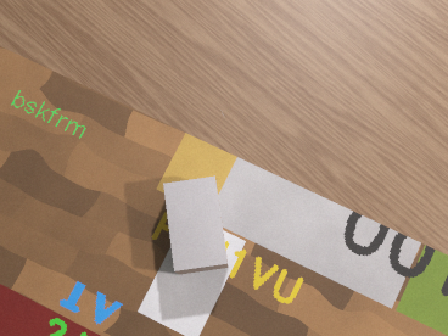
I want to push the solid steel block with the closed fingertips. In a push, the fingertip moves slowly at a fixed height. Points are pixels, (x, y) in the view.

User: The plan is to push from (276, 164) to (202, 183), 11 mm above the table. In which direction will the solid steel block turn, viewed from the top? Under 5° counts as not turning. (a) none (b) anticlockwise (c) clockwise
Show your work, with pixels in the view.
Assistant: In the view, it goes mostly left.
The center of mass is at (196, 226).
The push's line passes above the center of mass.
Pushing left, above the center of mass, turns it counterclockwise.
Answer: b
